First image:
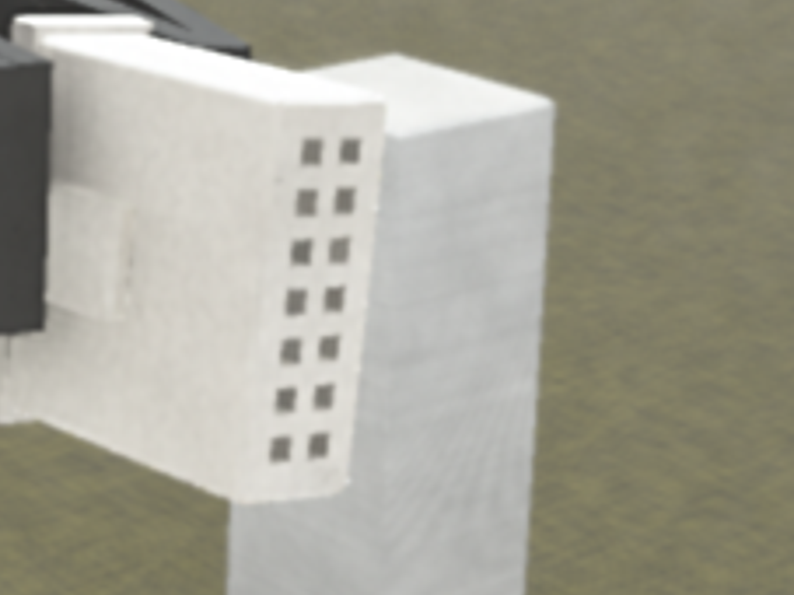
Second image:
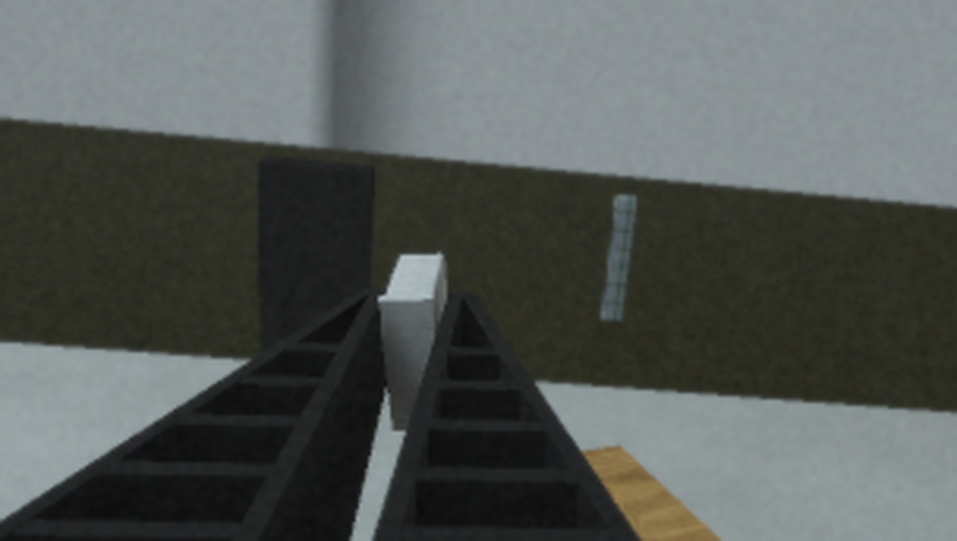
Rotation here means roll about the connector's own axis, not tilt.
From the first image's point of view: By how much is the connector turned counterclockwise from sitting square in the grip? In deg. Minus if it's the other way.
-3.4
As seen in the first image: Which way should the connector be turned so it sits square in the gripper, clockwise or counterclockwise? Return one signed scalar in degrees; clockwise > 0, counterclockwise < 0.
-3.4
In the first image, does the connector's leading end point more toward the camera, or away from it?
Toward
